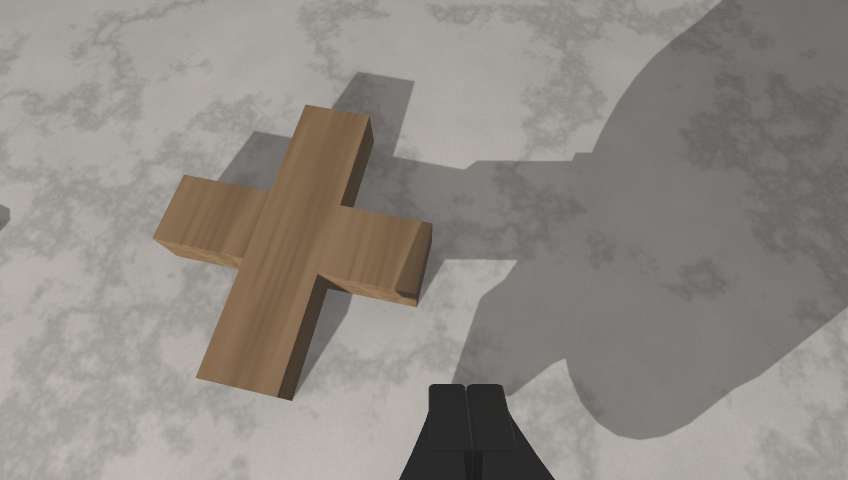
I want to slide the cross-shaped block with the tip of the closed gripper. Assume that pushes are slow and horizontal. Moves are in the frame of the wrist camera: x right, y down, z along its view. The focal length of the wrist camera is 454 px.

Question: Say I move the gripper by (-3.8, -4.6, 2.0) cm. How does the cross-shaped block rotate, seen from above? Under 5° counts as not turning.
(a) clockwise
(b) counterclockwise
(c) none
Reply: b
